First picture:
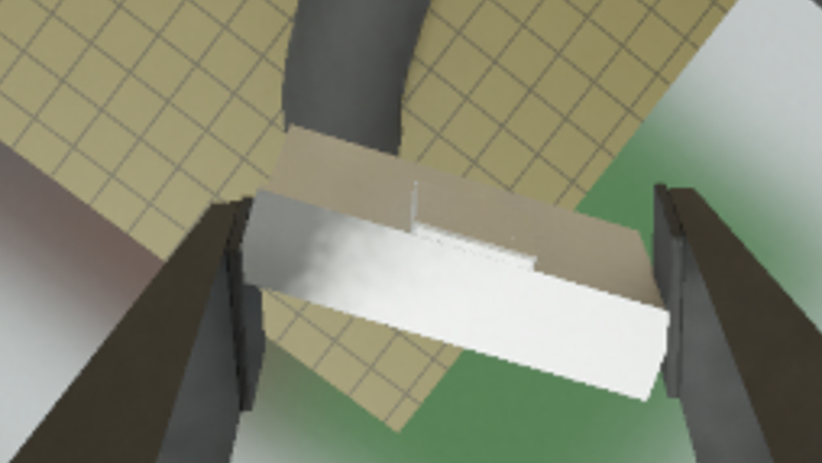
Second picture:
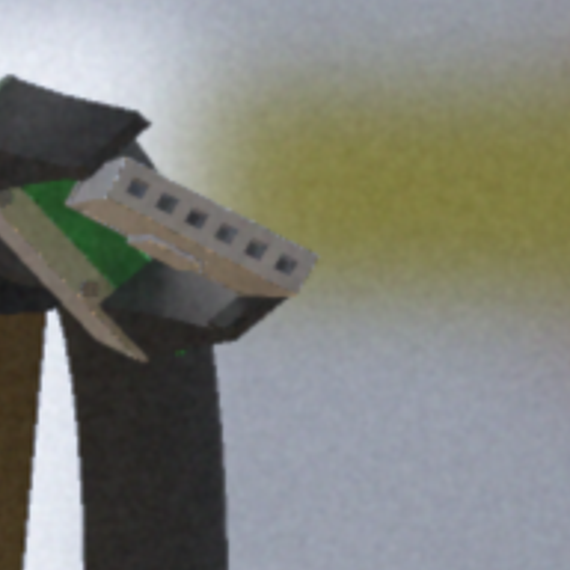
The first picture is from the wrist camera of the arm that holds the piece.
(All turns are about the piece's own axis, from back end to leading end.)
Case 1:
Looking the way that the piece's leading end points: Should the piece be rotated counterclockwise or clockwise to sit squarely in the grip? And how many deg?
counterclockwise, 19°
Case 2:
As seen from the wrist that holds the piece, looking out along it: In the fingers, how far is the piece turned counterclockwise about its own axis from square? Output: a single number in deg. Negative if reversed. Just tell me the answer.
-19
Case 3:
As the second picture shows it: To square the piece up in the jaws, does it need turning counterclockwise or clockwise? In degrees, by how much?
clockwise, 19°
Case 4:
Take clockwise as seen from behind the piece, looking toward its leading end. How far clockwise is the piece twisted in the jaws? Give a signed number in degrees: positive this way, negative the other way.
+19
